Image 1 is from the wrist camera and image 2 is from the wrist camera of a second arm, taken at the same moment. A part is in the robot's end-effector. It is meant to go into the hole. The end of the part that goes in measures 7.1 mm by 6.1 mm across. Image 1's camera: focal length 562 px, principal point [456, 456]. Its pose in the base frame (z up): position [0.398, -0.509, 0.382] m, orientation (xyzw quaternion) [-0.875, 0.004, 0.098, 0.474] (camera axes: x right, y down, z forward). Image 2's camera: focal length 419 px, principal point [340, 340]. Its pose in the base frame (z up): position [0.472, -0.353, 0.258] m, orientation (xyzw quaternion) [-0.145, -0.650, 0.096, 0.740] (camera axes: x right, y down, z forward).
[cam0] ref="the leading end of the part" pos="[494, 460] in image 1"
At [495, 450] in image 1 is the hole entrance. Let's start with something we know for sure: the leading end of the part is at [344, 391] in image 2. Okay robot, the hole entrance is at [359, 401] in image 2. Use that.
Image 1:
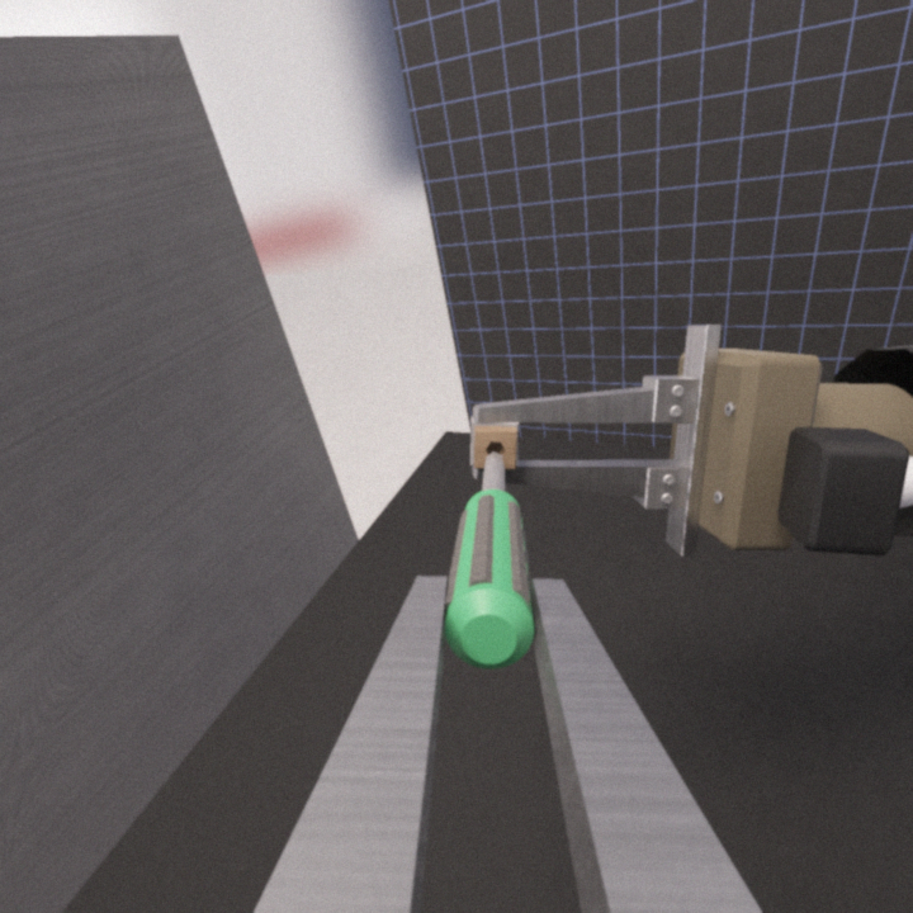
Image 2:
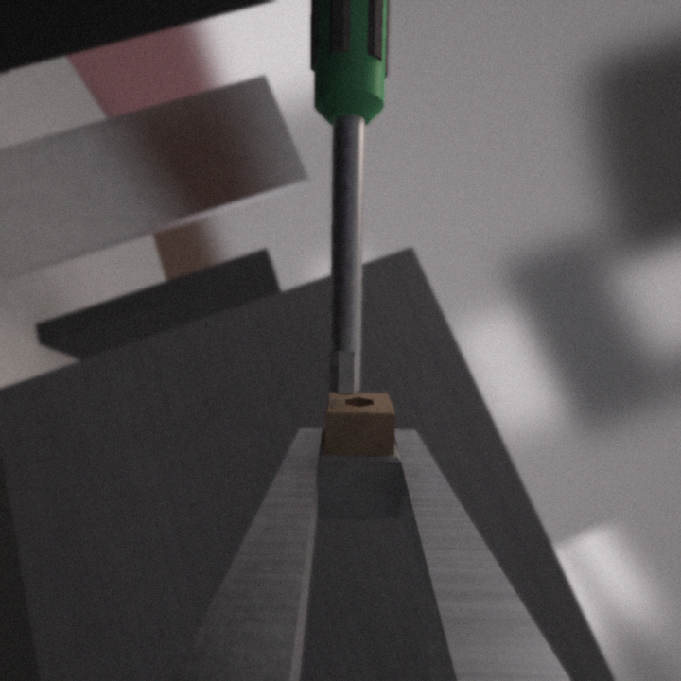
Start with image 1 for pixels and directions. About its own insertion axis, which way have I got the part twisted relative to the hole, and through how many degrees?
Clockwise, through 24 degrees.
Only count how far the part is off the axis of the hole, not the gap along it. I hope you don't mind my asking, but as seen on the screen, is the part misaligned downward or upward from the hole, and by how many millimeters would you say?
Downward, 3.5 mm
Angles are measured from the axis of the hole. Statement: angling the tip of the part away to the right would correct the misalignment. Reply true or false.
false
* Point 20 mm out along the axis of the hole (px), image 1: [497, 462]
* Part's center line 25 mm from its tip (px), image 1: [494, 478]
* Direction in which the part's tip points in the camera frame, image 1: [0.07, -0.23, 0.97]
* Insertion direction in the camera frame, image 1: [0.03, -0.23, 0.97]
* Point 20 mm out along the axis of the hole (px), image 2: [361, 316]
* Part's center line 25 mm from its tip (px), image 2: [346, 283]
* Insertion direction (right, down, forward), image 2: [-0.01, 0.99, 0.15]
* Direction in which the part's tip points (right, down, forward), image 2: [-0.01, 0.99, 0.11]
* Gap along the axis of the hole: 0.0023 m
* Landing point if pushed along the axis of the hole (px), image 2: [344, 401]
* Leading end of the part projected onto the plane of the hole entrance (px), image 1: [494, 458]
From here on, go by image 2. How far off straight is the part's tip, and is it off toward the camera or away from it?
2°, toward the camera
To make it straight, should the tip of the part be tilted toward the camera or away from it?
The tip should be tilted 2° away from the camera.
